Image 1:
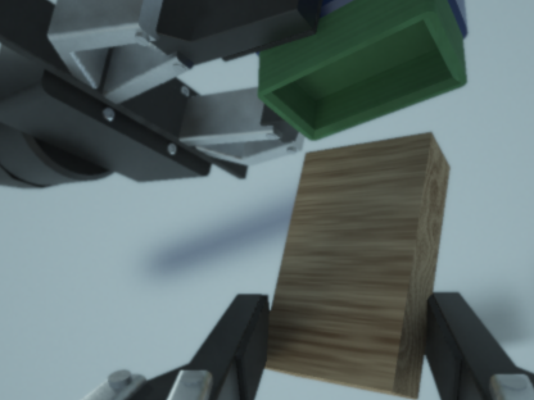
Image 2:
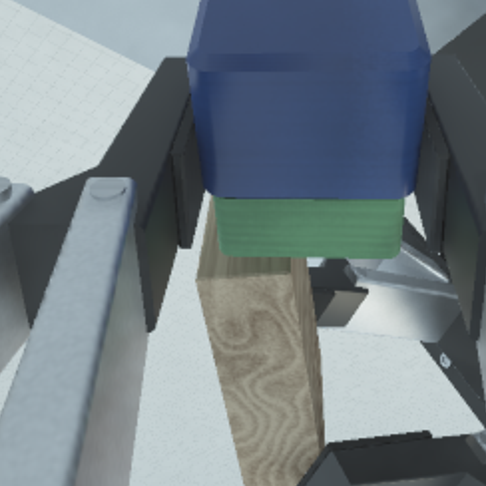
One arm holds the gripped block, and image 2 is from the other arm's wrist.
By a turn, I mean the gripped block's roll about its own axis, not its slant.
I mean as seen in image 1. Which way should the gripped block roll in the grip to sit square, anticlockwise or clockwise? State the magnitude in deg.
27 degrees clockwise
